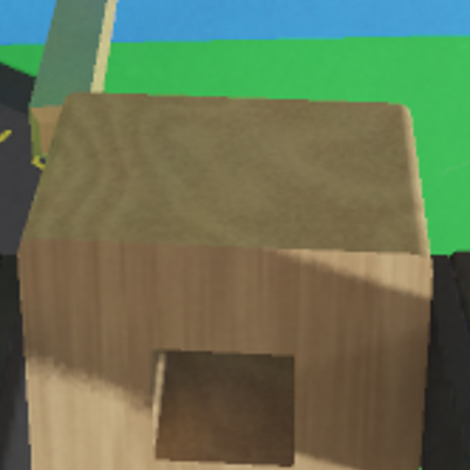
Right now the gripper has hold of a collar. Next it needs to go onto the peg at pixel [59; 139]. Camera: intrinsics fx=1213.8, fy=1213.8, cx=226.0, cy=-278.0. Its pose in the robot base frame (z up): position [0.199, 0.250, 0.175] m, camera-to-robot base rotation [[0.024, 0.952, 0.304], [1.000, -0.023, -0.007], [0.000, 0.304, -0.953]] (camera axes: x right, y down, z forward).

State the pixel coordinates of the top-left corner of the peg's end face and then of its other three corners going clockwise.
(39, 123), (76, 123), (78, 154), (42, 154)
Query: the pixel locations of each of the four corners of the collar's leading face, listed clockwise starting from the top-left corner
(63, 89), (411, 101), (396, 378), (76, 362)
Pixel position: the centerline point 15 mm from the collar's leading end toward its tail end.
(226, 372)
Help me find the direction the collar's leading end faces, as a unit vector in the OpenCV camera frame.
[0.06, -0.31, 0.95]
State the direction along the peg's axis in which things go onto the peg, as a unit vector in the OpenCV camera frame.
[0.00, -0.30, 0.95]
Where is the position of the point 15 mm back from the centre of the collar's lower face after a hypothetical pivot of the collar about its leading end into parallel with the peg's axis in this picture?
(237, 372)
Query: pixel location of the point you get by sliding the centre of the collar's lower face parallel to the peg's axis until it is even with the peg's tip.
(234, 107)
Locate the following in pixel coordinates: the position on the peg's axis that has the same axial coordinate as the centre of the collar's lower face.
(31, 273)
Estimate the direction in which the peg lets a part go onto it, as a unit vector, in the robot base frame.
[0.00, 0.00, -1.00]
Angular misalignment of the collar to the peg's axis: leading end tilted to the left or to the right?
right
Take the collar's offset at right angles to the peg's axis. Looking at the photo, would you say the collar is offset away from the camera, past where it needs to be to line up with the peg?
No
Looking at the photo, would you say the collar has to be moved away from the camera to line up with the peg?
Yes
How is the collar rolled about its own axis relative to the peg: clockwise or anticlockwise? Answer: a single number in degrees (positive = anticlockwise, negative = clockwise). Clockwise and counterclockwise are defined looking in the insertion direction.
-1
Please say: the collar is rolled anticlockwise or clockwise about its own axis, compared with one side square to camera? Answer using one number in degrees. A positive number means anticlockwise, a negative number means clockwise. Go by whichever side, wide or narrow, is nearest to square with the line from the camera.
+3
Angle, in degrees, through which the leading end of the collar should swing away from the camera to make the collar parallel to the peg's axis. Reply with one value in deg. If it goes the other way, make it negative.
+1
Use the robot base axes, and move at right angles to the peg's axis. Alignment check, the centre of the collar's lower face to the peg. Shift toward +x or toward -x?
+x
